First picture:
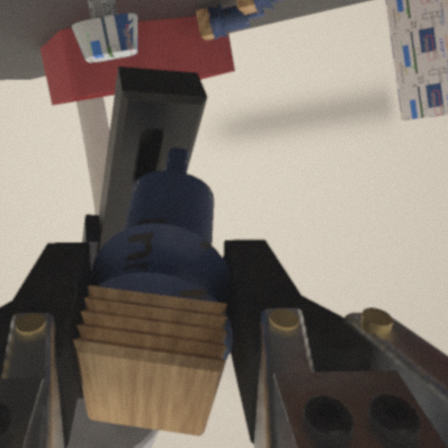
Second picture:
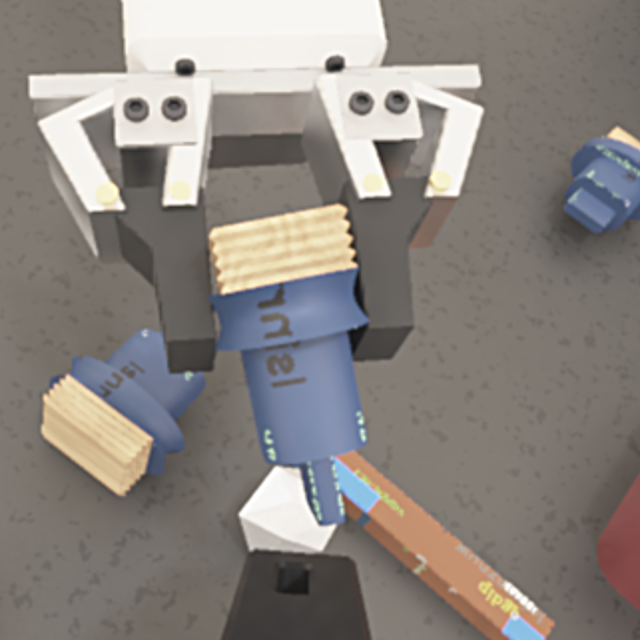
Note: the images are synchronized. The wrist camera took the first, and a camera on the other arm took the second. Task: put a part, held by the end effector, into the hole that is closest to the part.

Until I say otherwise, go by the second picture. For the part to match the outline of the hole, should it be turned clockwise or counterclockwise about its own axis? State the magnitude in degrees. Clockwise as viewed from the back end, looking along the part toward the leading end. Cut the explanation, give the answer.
Clockwise, 8°
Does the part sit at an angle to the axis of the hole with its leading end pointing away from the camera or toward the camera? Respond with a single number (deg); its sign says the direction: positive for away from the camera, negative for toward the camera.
+5
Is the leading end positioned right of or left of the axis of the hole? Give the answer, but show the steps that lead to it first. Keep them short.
Leading end at (325, 512), hole at (293, 577)
Gap along the axis ≈ 12.9 mm
Pushed straight in, it lands at (320, 572)
Its miss has a component of 26.8 px right
Scale that way ≈ 4.74 px/mm
Offset = 26.8 / 4.74 = 5.7 mm
Answer: Right
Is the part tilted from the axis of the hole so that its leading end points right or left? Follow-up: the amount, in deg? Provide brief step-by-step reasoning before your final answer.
Leading end at (325, 512)
50 mm back along its center line: (280, 281)
If it were straight, that would be at (341, 278)
The difference has a component of 61.0 px left
At about 4.76 px/mm, that's 61.0 / 4.76 = 12.8 mm
Its back end leans asin(12.8 / 50) = 15° that way, so its leading end points right
Answer: Right, 15°
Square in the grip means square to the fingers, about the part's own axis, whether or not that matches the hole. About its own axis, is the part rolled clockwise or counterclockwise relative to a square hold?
Clockwise
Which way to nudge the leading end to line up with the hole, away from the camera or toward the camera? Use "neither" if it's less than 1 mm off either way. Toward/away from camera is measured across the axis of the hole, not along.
Toward
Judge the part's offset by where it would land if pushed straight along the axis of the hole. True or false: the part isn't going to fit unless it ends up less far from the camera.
True
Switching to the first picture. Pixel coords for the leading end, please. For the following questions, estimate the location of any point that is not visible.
(177, 174)
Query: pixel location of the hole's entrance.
(149, 159)
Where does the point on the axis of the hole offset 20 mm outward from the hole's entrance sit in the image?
(158, 204)
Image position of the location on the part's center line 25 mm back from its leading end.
(167, 243)
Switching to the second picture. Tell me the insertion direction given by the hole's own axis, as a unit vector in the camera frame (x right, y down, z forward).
[-0.07, 1.00, 0.03]
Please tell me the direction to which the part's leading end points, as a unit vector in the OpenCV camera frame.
[0.20, 0.98, 0.10]
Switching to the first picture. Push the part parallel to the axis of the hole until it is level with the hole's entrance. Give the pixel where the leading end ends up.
(169, 146)
